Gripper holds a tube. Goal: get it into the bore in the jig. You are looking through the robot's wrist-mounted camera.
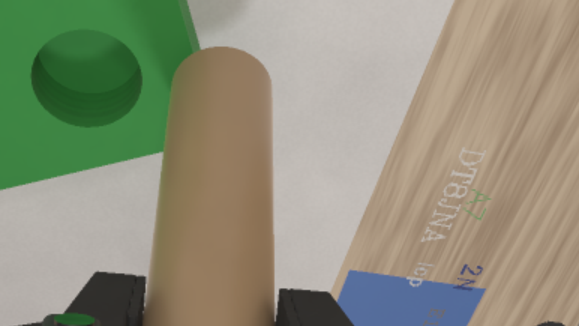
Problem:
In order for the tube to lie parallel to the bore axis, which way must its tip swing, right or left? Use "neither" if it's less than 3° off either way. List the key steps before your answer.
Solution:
Tip at (221, 90)
50 mm back along its center line: (211, 270)
If it were straight, that would be at (240, 256)
The difference has a component of 27.4 px left
At about 6.43 px/mm, that's 27.4 / 6.43 = 4.3 mm
Its back end leans asin(4.3 / 50) = 5° that way, so its tip points right
Final answer: left
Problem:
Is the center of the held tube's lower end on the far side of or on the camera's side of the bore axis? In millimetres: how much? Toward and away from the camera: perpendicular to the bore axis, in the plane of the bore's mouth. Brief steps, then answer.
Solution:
Tip at (221, 90), bore at (86, 80)
Gap along the axis ≈ 2.3 mm
Pushed straight in, it lands at (221, 84)
Its miss has a component of 4.6 px away from the camera
Scale that way ≈ 4.56 px/mm
Offset = 4.6 / 4.56 = 1.0 mm
Final answer: far side, 1.0 mm
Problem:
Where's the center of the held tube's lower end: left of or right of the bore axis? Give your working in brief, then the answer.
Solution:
Tip at (221, 90), bore at (86, 80)
Gap along the axis ≈ 2.3 mm
Pushed straight in, it lands at (221, 84)
Its miss has a component of 134.2 px right
Scale that way ≈ 5.17 px/mm
Offset = 134.2 / 5.17 = 26.0 mm
Final answer: right
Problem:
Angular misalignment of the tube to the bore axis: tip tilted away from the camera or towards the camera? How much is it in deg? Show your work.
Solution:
If it were straight, the tube would be seen about 30° from end-on
It's seen about 34° from end-on
Its back end leans 34 - 30 = 4° away from the camera, so its tip points towards the camera
Final answer: towards, 4°
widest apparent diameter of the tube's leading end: 101 px
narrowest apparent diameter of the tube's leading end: 85 px
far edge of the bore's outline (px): (89, 127)
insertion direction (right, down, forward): [-0.05, -0.63, 0.77]
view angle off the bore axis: 30°
